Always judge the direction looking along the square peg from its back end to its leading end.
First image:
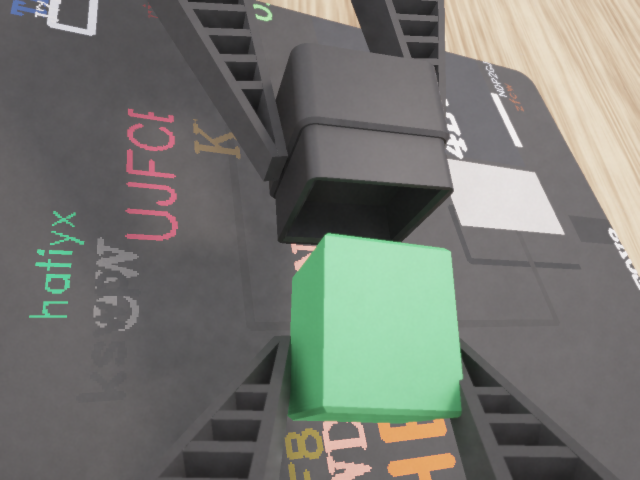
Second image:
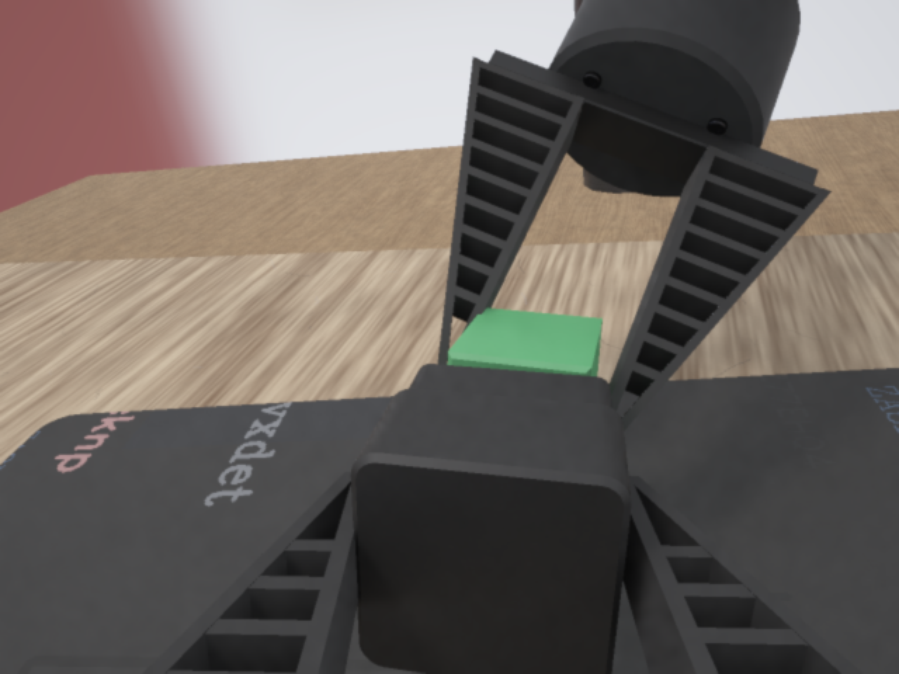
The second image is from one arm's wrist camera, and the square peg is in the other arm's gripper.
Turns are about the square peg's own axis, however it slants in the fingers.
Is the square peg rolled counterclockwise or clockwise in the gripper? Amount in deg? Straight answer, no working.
Clockwise, 19 deg
